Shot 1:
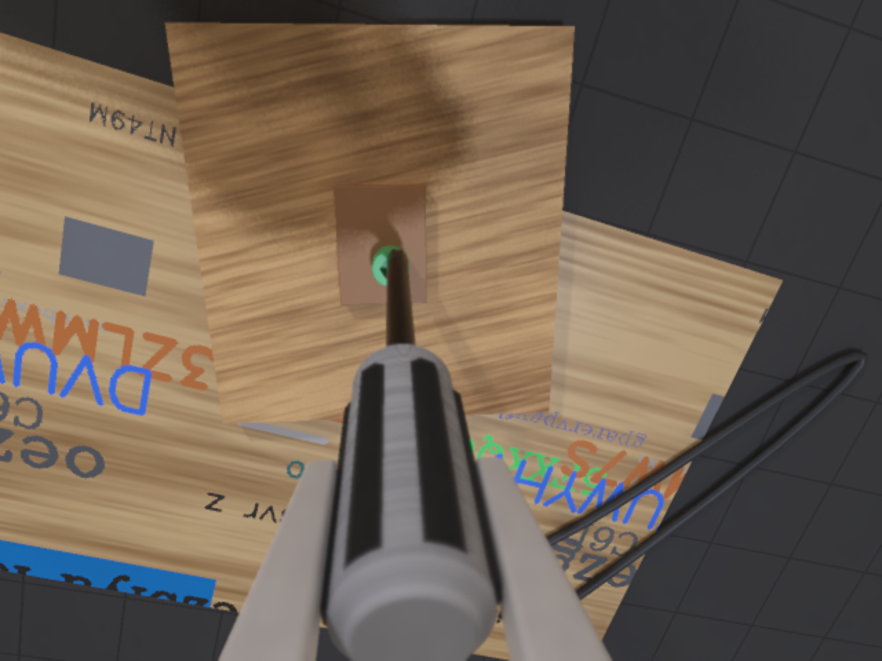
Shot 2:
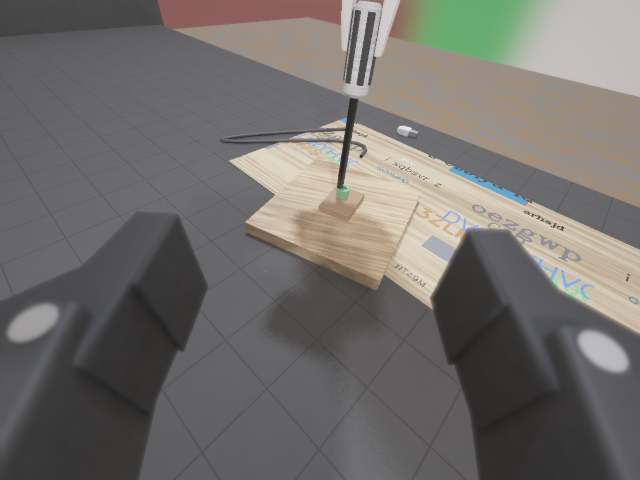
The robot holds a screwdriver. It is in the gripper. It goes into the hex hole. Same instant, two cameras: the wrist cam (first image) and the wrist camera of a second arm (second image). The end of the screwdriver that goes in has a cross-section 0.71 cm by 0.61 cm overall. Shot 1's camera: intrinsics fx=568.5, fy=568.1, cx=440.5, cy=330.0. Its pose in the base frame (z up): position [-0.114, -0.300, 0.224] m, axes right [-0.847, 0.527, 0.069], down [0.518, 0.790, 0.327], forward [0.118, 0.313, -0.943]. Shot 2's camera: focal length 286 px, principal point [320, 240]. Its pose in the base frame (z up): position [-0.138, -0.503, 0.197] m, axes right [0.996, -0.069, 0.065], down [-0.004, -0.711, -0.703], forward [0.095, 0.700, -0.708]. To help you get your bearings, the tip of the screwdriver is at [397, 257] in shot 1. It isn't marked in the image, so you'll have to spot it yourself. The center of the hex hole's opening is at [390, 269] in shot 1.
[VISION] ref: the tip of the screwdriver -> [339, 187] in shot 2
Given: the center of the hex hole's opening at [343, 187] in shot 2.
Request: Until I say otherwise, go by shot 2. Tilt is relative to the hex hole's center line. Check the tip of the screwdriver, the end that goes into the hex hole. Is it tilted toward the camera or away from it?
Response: Toward the camera

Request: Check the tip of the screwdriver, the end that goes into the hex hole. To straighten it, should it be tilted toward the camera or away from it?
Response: Away from it

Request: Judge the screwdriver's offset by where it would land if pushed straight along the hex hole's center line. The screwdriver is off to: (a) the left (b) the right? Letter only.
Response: a

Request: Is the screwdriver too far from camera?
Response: No

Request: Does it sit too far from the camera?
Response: No.

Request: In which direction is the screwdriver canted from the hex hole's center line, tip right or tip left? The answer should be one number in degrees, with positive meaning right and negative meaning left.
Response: -1
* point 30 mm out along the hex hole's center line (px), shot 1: [389, 292]
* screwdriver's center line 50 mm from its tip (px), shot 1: [399, 316]
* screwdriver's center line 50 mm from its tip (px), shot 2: [347, 137]
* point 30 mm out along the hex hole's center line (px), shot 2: [347, 161]
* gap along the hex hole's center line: 2 mm
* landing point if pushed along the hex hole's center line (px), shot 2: [339, 189]
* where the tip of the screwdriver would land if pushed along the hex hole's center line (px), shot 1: [397, 256]

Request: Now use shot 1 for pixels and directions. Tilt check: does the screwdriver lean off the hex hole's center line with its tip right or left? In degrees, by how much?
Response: left, 1 degree

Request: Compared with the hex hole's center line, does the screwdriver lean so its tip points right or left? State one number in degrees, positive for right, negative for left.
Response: -1
